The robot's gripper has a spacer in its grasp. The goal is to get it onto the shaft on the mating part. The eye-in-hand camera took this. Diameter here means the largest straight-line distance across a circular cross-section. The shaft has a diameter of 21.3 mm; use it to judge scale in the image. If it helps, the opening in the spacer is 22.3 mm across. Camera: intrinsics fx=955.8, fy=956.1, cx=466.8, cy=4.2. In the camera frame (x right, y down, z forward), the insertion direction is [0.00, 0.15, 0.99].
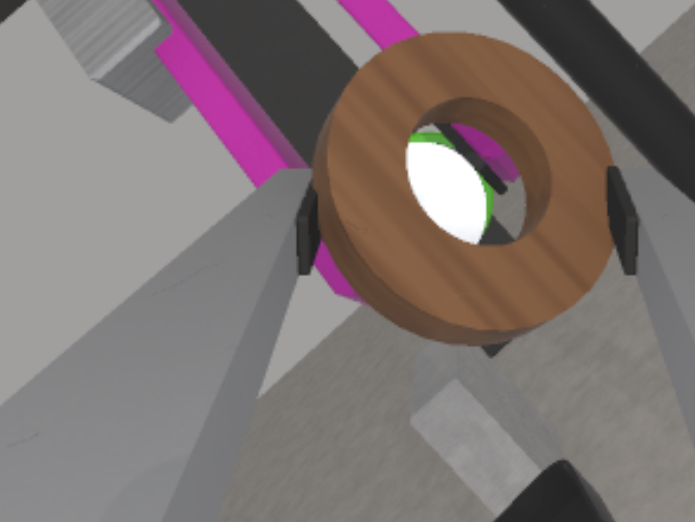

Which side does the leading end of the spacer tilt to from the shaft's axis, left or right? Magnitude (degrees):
Left, 22.0 degrees
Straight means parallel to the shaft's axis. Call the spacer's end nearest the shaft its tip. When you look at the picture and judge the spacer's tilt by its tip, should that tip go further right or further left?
The tip should go further right.
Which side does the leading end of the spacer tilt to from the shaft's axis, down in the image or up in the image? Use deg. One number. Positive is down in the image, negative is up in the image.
23.1
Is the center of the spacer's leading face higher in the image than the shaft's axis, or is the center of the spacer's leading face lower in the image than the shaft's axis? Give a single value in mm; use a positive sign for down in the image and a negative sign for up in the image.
-3
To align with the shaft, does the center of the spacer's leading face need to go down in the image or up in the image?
Down
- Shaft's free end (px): [420, 208]
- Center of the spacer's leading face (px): [457, 191]
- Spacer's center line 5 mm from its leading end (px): [470, 179]
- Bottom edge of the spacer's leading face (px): [483, 346]
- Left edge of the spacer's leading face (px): [311, 168]
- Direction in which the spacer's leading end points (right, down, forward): [-0.37, 0.51, 0.77]
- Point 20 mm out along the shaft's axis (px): [413, 218]
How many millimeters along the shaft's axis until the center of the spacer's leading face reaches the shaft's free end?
Can't tell exactly when looking along the axis: about 2 to 18 mm. A look from the side would settle it.
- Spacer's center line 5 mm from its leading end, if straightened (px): [457, 193]
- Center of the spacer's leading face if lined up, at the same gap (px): [416, 214]
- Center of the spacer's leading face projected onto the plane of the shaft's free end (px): [458, 188]
